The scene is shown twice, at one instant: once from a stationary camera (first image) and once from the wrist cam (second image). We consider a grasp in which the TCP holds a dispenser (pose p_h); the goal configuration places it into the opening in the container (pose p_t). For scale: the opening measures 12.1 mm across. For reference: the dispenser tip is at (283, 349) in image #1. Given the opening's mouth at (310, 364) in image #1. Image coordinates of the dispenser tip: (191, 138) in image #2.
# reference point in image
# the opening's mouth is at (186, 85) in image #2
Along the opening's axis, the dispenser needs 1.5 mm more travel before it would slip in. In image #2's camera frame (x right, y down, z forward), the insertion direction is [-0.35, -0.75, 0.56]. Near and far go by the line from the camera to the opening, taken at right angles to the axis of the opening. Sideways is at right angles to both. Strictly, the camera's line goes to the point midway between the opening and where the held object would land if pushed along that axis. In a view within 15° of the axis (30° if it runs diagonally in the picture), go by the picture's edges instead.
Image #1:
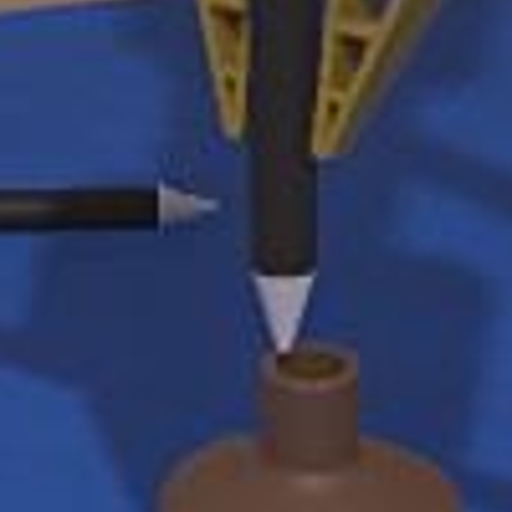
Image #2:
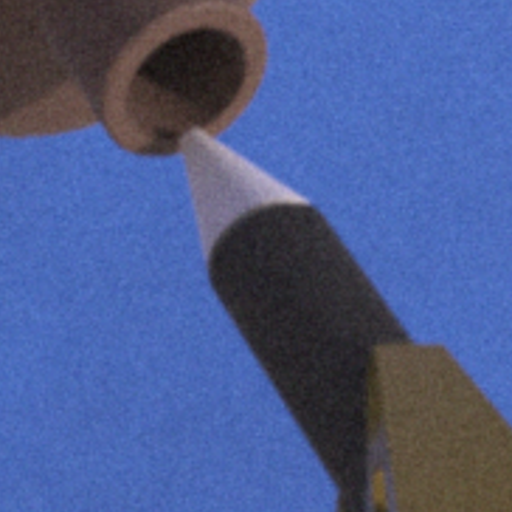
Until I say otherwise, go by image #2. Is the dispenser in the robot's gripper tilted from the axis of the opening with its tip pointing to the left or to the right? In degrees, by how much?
0°
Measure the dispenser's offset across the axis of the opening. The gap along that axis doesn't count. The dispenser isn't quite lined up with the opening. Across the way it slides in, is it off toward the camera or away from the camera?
away
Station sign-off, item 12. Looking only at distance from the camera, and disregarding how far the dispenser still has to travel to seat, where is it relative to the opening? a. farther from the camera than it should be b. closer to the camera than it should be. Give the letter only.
a
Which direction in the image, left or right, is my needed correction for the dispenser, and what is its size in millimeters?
Right, 2 mm
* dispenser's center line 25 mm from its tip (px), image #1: (283, 215)
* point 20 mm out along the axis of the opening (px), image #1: (310, 256)
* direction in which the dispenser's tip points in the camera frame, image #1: [0.05, 0.94, 0.33]
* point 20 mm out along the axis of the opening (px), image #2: (284, 227)
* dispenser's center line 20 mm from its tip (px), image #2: (287, 281)
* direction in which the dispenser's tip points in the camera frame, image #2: [-0.36, -0.75, 0.56]
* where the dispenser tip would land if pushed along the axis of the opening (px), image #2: (184, 128)
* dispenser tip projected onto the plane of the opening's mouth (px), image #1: (283, 357)
